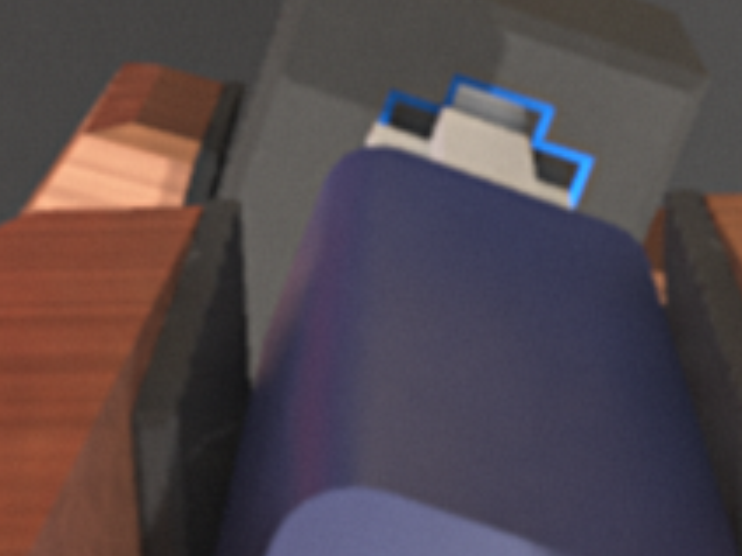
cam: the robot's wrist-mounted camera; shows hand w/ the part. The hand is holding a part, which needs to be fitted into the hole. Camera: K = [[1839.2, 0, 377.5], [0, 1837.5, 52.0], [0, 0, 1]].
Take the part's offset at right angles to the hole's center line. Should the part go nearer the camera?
No
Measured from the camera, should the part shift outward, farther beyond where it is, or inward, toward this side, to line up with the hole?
Outward
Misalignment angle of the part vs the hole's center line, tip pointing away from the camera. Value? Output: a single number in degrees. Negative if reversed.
0.0
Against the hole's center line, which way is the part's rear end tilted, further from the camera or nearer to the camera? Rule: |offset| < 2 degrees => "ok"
ok
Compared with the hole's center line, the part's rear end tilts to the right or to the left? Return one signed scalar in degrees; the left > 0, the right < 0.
0.0
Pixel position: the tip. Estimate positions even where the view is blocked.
(451, 208)
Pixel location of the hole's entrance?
(469, 182)
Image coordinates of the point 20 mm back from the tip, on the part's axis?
(454, 357)
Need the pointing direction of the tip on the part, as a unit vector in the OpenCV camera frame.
[0.03, -0.26, 0.97]
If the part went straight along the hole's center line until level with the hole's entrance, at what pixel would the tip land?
(450, 163)
